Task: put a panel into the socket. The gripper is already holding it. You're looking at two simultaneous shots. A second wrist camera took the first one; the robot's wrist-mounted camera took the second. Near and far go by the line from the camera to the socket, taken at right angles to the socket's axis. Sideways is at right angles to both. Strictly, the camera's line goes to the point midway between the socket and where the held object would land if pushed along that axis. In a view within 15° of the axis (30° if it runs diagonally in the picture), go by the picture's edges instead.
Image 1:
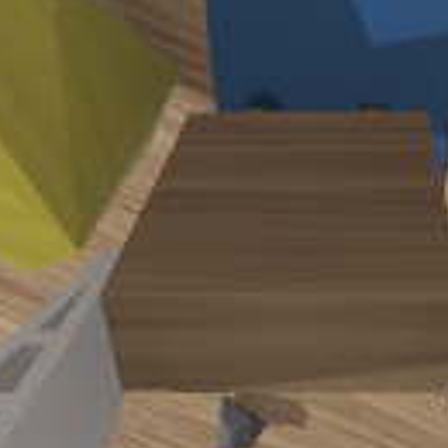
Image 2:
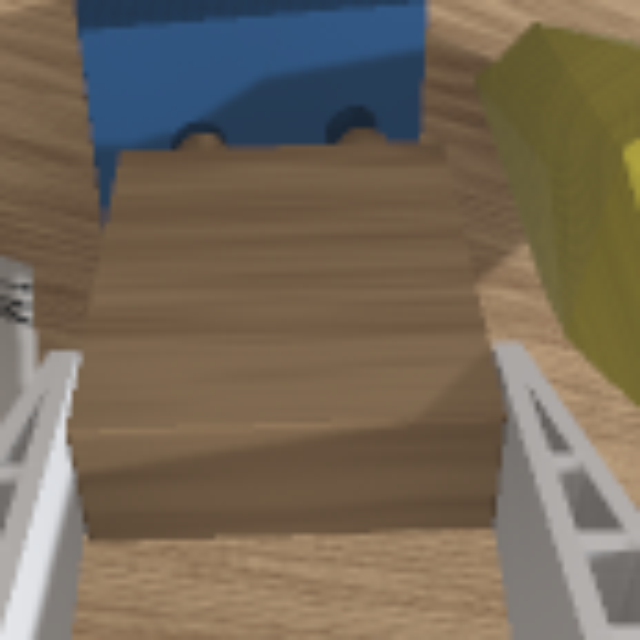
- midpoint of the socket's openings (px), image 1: [318, 114]
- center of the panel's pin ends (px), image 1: [313, 125]
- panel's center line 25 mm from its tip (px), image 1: [306, 180]
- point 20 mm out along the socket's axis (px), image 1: [295, 159]
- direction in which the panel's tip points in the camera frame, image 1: [0.01, -0.55, 0.84]
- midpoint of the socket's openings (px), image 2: [276, 140]
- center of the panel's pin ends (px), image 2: [283, 153]
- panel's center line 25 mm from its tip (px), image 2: [284, 243]
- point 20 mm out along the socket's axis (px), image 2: [302, 198]
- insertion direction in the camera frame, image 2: [-0.21, -0.58, 0.78]
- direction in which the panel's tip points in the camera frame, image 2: [-0.03, -0.64, 0.76]
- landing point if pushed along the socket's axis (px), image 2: [276, 139]
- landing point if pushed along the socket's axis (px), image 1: [318, 115]
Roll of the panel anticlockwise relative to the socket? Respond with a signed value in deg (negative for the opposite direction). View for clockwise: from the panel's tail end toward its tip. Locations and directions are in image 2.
1.3
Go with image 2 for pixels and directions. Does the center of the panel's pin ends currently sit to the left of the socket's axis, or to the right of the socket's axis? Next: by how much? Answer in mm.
right, 0.1 mm
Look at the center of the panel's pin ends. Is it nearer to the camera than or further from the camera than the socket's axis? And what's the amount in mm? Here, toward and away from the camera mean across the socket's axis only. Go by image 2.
nearer, 0.1 mm
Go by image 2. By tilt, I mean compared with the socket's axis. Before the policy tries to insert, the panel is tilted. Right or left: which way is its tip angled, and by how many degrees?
Right, 11.2 degrees
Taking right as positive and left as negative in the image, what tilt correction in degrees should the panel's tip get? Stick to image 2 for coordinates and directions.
-11.2°
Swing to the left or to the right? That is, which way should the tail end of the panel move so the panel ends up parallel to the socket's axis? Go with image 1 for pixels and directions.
left
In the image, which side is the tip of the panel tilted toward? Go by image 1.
Left
